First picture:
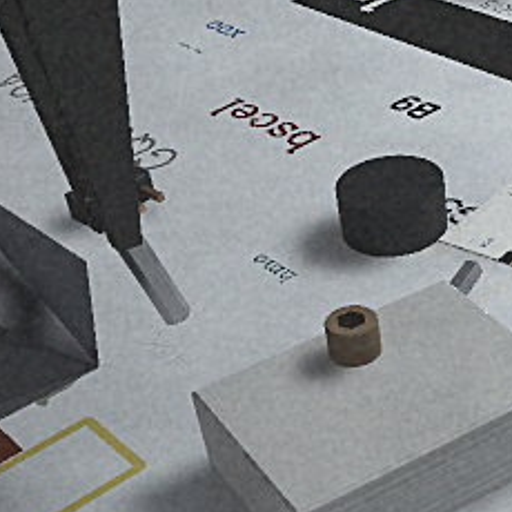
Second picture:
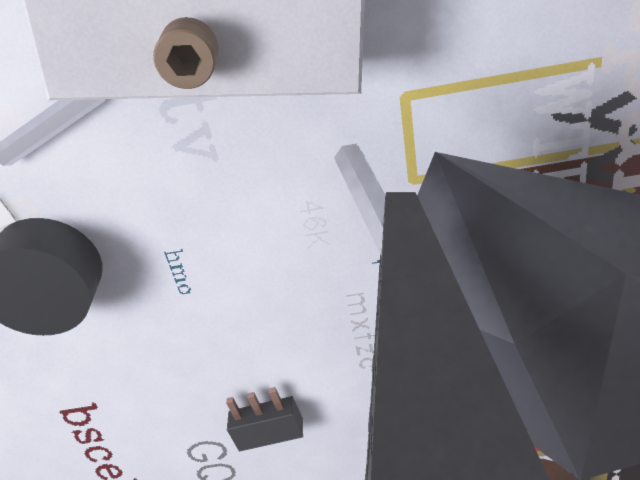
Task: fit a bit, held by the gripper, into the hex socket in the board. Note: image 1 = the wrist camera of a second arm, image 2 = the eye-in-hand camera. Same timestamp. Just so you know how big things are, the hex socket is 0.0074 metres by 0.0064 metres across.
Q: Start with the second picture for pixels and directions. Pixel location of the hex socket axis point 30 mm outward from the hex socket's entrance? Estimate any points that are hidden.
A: [160, 121]

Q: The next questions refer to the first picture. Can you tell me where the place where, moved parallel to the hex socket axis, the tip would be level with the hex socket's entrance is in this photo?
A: [185, 338]

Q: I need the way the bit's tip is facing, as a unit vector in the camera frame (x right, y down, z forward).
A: [0.42, 0.71, 0.56]

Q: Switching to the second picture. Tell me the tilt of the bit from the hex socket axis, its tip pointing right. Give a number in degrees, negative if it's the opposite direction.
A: -15.2

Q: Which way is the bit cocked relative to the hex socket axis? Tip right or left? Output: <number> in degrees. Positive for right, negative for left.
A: -15.2

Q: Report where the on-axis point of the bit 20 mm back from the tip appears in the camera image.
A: [379, 217]

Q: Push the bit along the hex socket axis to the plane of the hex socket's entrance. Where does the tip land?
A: [345, 142]

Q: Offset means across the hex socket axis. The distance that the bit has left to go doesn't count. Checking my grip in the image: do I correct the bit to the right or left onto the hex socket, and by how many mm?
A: Left, 35 mm

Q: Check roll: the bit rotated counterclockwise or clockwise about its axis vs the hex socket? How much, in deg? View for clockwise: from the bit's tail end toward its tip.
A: 0.0°

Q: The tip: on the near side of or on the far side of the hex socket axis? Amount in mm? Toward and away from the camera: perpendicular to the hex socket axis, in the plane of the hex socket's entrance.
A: far side, 16 mm

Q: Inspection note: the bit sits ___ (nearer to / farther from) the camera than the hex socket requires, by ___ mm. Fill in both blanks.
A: Farther from, 16 mm

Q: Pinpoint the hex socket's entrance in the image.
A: [184, 60]

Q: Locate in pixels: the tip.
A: [347, 154]

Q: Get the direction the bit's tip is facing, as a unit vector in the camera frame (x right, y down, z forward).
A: [-0.29, -0.70, 0.65]

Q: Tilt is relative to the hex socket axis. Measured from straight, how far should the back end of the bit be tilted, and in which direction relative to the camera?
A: 11.1°, toward the camera

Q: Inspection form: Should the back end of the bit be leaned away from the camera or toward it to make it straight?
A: The back end should be leaned 11.1° toward the camera.

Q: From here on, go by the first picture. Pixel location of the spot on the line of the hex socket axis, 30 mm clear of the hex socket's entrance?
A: [333, 205]

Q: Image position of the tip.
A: [179, 317]

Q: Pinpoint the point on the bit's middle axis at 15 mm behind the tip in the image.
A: [145, 265]

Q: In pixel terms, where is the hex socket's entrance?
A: [350, 319]
